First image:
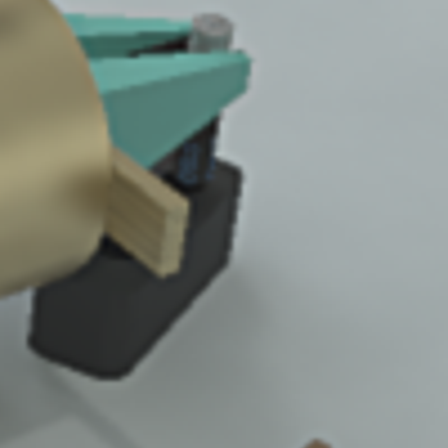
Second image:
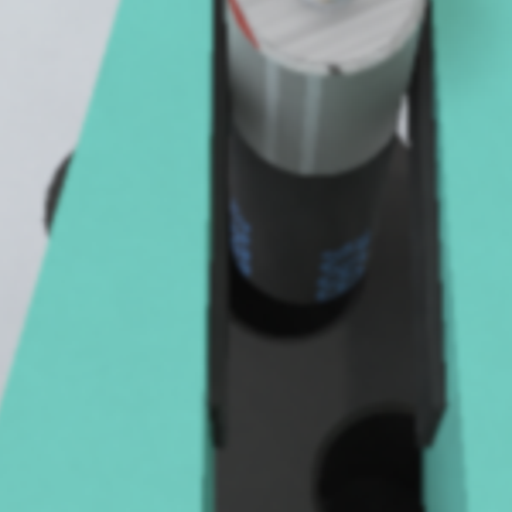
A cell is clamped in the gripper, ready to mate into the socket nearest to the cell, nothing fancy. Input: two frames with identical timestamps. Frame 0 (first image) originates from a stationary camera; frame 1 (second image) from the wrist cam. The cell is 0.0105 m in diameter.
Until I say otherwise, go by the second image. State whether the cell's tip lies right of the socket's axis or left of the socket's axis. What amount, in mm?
right, 1 mm
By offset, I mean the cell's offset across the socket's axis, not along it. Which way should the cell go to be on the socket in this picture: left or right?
left
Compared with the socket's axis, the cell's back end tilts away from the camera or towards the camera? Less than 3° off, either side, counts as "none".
none
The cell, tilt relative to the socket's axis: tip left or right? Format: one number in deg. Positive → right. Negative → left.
-0.4
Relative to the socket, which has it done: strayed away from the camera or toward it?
away
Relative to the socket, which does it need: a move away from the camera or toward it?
toward
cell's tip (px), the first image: (191,173)
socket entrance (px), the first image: (183,181)
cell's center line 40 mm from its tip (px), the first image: (211,37)
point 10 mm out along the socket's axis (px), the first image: (188,148)
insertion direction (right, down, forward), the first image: [-0.09, 0.80, 0.60]
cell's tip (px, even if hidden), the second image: (303,235)
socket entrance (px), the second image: (286,265)
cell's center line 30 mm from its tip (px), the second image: (317,81)
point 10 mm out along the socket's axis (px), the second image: (289,221)
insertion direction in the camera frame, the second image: [0.00, 0.41, 0.91]
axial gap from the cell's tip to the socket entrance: 2 mm
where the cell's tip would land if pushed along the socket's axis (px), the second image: (302,246)
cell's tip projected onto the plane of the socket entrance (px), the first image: (190,182)
